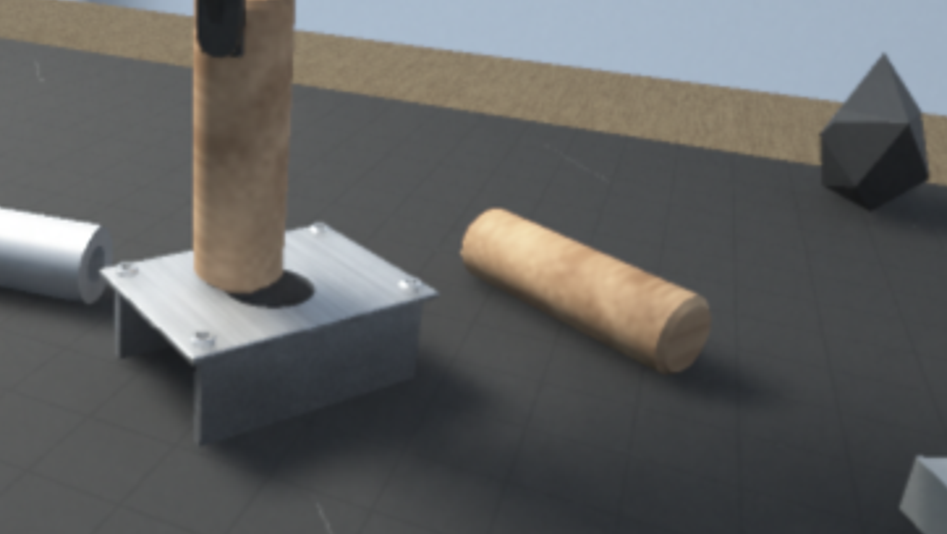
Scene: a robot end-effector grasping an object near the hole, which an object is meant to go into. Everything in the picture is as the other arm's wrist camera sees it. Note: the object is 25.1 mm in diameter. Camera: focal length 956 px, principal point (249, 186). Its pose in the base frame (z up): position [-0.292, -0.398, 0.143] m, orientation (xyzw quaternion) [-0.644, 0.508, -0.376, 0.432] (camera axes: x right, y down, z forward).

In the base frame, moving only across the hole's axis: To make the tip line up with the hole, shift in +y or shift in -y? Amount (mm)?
-y, 9.3 mm
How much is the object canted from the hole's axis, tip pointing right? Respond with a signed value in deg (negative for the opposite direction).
+1
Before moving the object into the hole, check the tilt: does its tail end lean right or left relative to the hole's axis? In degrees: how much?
Left, 1°
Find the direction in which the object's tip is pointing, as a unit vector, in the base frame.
[0.08, 0.00, -1.00]
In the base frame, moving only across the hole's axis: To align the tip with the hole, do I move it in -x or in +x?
-x
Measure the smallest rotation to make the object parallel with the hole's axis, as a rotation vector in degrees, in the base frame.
[0, 5, 0]
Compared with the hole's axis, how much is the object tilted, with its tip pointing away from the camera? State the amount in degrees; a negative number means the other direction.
+4
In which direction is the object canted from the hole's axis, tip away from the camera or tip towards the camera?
Away
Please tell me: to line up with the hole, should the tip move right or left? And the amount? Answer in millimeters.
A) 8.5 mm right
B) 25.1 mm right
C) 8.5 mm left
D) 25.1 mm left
A
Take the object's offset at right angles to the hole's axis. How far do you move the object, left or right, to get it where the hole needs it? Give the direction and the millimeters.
8.5 mm right
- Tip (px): (238, 272)
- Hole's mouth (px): (268, 286)
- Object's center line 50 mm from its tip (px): (242, 102)
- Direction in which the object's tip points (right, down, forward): [-0.03, 0.91, 0.42]
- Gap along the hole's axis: 1.3 mm
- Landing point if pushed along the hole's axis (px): (238, 277)
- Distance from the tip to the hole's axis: 10.0 mm
